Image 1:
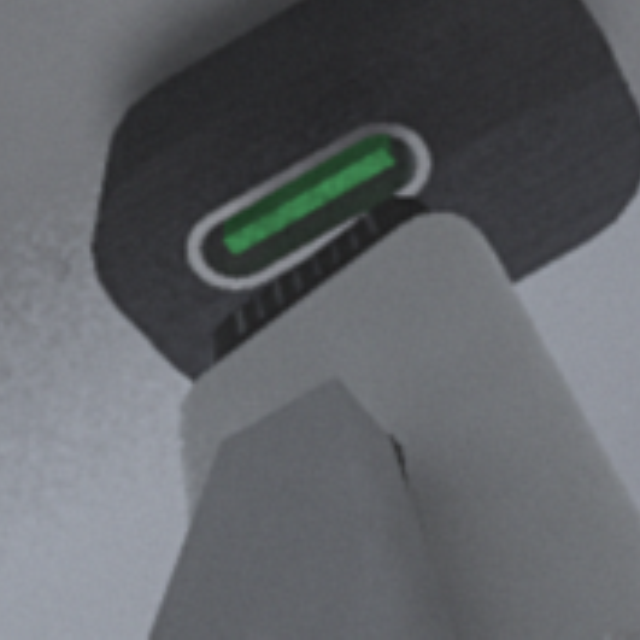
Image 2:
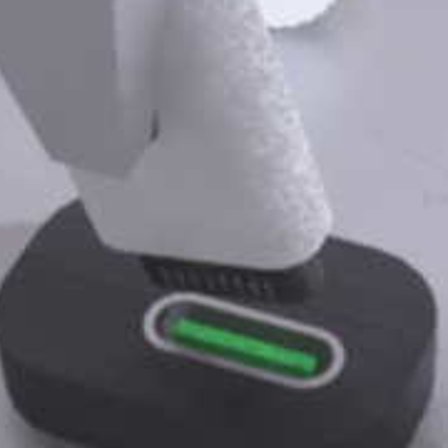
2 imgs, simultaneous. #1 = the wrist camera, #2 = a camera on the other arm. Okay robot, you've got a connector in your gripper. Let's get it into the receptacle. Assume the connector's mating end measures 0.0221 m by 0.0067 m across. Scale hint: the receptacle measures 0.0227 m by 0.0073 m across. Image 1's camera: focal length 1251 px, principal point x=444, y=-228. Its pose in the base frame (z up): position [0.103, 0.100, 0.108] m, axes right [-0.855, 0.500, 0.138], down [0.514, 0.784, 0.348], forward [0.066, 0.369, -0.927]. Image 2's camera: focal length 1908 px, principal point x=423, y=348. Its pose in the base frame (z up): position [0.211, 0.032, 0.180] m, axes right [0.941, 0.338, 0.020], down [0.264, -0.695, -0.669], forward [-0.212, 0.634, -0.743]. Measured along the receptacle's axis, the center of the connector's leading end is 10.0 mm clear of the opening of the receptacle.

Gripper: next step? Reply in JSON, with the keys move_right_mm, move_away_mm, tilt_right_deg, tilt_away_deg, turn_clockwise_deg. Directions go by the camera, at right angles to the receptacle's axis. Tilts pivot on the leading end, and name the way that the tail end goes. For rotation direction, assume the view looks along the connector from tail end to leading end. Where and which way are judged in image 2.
{"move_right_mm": 0.4, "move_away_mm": -0.8, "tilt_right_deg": 13, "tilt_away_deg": 0, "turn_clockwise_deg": 0}
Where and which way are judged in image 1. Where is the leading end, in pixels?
x=323, y=285
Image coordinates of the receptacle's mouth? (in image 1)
x=308, y=207
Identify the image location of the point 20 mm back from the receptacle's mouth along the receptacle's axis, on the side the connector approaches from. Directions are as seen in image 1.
x=318, y=377
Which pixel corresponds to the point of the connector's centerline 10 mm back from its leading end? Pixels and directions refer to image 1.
x=345, y=354
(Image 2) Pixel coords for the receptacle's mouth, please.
x=243, y=339
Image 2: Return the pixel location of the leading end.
x=235, y=276
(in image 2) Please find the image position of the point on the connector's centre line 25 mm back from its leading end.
x=169, y=118
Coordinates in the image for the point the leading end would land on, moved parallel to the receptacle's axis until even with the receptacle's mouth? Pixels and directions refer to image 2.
x=239, y=334
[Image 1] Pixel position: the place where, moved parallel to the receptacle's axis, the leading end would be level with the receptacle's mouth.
x=318, y=207
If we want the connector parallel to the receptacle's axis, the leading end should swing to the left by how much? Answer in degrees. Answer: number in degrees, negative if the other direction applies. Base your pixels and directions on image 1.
-7
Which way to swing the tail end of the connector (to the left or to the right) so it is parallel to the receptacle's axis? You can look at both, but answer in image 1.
left
